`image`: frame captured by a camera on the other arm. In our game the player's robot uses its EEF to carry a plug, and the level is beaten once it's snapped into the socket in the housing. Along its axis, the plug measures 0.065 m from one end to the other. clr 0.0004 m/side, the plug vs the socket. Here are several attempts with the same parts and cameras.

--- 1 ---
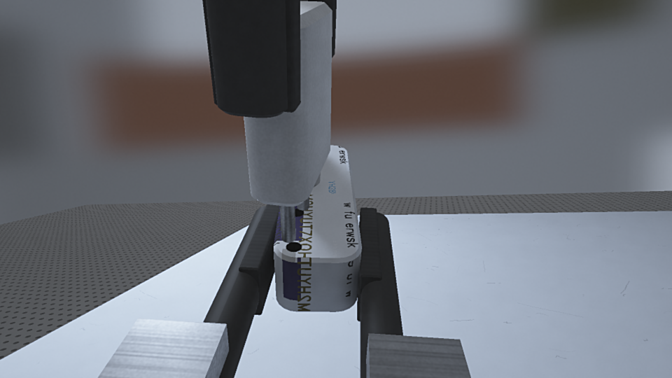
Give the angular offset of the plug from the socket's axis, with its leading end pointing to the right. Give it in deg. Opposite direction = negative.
1

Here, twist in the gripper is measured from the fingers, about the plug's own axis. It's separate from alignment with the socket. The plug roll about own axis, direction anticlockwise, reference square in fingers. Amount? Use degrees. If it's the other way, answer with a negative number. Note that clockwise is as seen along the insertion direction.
-1

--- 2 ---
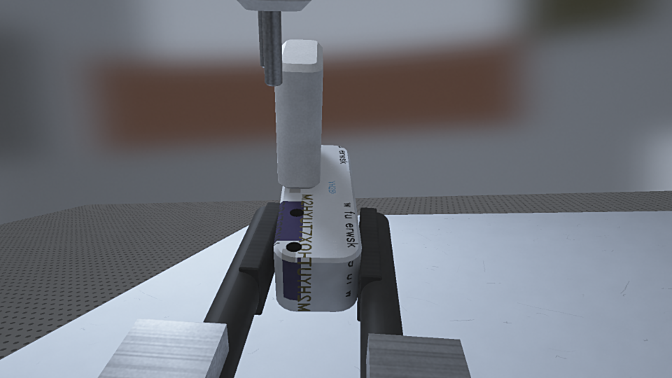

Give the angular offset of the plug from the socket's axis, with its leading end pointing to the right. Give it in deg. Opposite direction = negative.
0

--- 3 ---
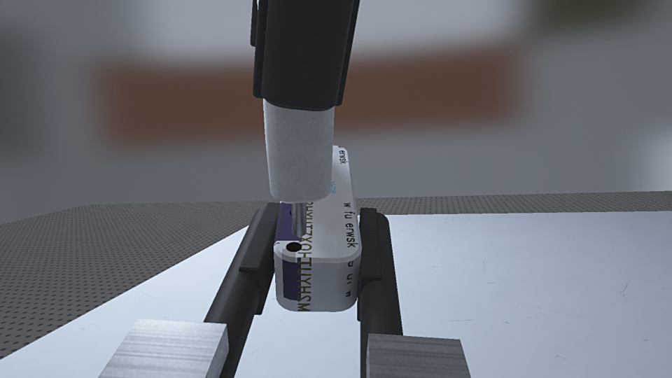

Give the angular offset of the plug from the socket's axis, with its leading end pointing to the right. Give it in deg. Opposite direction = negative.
0

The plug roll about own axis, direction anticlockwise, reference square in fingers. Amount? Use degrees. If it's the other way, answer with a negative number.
0

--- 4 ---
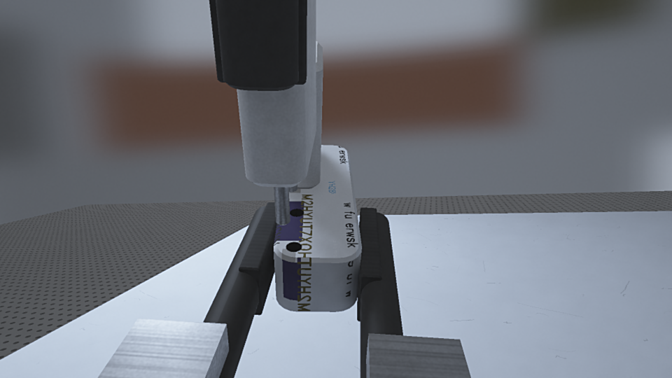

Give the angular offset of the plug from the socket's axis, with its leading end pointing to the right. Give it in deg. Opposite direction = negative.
1

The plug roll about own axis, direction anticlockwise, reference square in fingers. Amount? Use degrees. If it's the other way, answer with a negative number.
-4

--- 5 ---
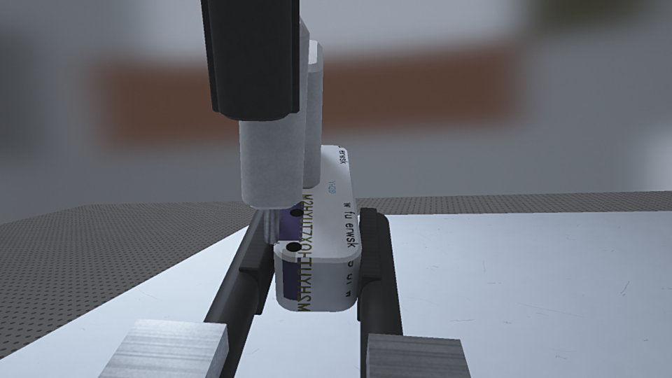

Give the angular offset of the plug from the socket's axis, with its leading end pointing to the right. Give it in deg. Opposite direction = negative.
-2

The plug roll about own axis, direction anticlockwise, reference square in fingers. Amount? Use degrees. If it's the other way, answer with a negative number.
5

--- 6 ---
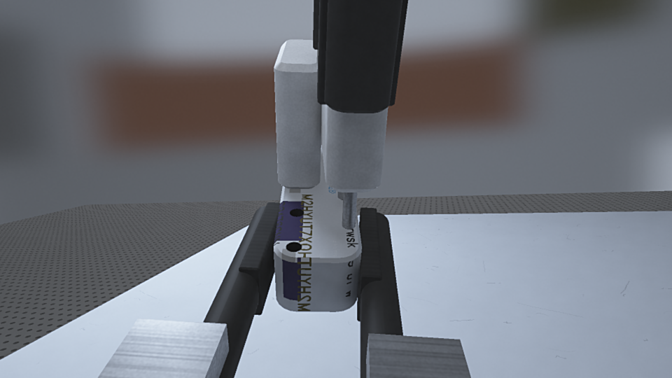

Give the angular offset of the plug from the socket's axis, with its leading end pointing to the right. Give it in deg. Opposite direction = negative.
1

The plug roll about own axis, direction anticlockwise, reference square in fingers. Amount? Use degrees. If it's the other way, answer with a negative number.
0
